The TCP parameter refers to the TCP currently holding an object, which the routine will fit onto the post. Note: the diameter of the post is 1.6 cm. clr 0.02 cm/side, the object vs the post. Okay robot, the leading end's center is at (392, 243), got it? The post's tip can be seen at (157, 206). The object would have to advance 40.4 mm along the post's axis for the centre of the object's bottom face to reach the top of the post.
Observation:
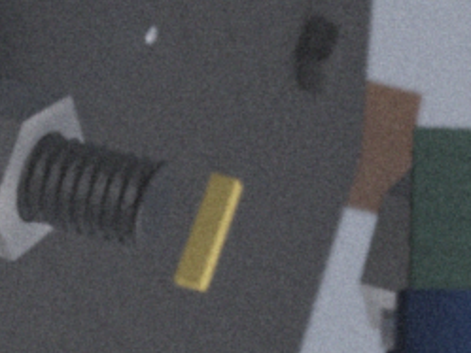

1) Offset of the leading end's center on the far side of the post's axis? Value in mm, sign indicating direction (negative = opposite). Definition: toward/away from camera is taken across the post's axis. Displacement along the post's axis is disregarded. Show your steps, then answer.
Leading end at (392, 243), post at (157, 206)
Gap along the axis ≈ 40.4 mm
Pushed straight on, it lands at (168, 185)
Its miss has a component of 4.2 px to the far side
Scale that way ≈ 1.74 px/mm
Offset = 4.2 / 1.74 = 2.4 mm
So: 2.4

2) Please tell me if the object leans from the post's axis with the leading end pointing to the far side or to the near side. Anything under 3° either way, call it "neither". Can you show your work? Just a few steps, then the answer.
If it were straight, the object would be seen about 88° from end-on
It's seen about 73° from end-on
Its back end leans 88 - 73 = 15° to the near side, so its leading end points to the far side
So: Far side

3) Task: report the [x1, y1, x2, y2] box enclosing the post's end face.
[139, 165, 175, 247]

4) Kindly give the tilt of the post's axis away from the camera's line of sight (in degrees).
73

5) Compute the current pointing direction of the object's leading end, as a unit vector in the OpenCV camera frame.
[-0.94, -0.21, 0.27]

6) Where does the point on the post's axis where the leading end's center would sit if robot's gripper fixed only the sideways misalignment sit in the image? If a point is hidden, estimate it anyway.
(386, 266)
